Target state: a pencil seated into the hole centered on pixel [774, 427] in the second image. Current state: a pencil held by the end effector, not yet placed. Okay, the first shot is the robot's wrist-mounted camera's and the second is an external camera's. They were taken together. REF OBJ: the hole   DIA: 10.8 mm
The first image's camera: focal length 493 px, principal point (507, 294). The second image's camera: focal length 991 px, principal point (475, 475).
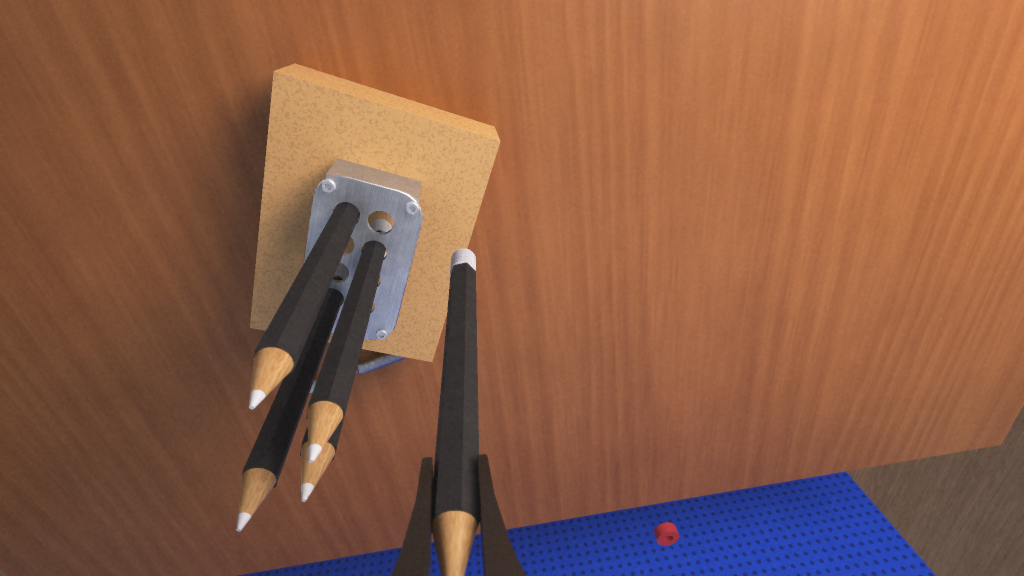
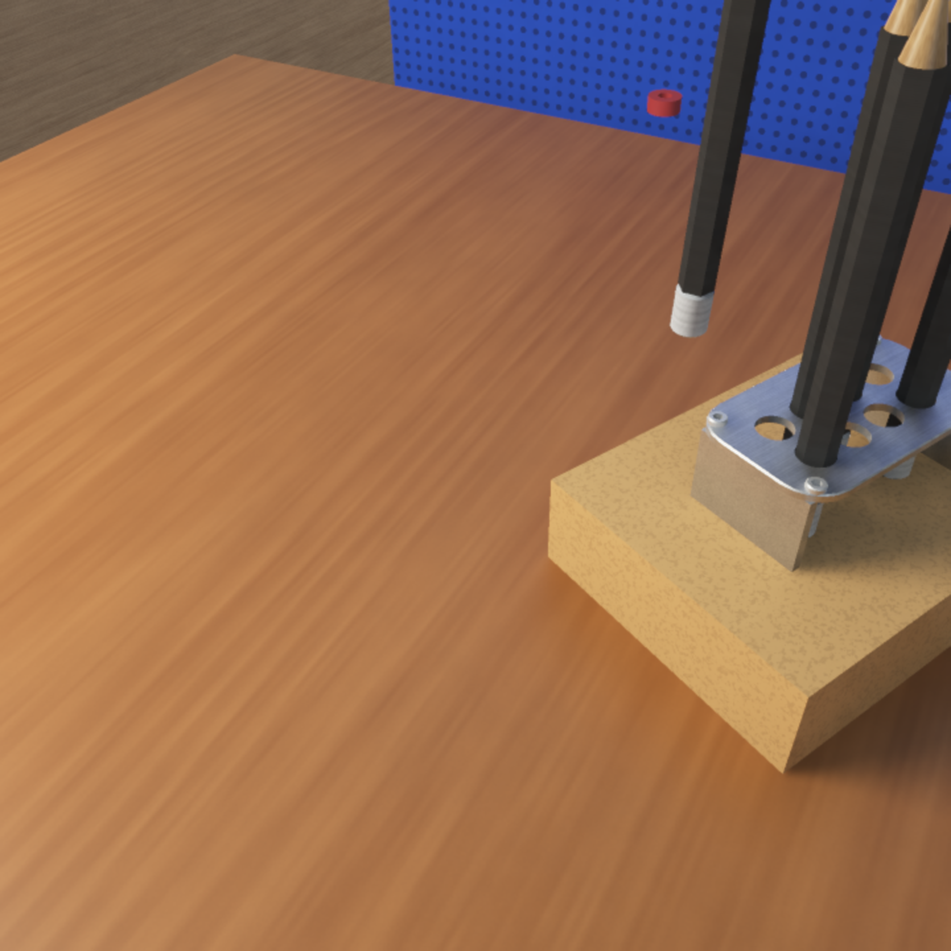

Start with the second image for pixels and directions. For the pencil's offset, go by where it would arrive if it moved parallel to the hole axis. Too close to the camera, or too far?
Too far.
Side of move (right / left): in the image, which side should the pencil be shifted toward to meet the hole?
Right
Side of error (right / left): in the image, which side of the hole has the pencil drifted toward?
Left
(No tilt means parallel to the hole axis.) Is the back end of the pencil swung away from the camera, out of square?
No
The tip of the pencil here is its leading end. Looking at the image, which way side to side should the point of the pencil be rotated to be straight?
Right
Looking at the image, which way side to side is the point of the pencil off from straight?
Left
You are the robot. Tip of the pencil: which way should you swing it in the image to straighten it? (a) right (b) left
a
